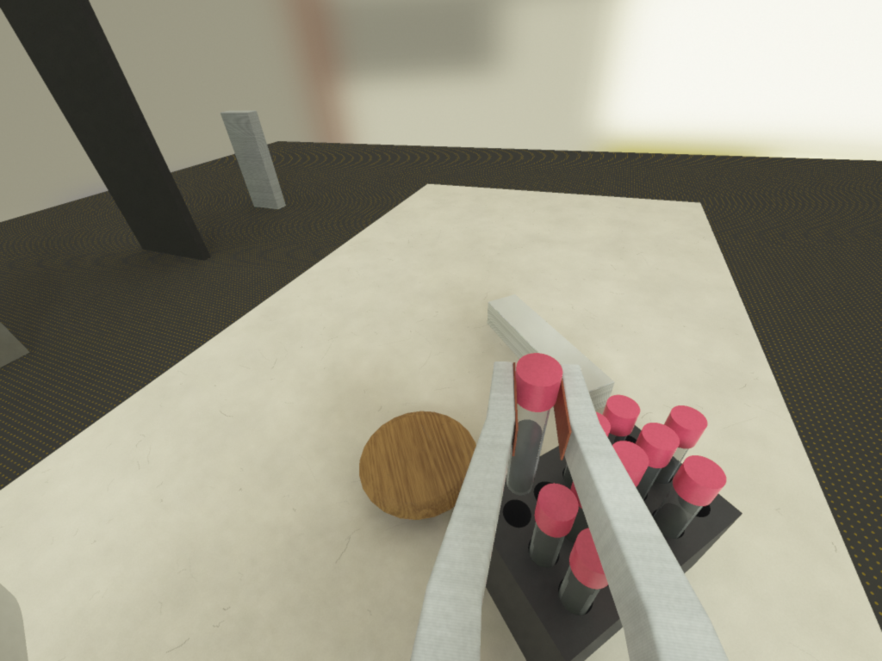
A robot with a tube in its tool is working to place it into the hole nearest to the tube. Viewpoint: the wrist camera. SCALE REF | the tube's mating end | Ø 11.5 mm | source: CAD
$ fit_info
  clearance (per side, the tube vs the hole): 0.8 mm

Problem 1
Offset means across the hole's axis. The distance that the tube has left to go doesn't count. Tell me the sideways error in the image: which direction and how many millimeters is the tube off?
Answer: Left, 1 mm
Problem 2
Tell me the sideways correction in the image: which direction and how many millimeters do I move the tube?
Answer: Right, 1 mm
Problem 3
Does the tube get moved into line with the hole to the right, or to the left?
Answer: right
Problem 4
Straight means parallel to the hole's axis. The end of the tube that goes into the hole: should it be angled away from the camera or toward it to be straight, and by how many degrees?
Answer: Toward the camera, 4.1°
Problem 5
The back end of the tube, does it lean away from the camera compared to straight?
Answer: No
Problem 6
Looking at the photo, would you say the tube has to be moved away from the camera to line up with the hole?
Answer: No
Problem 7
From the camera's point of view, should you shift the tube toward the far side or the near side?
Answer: The near side
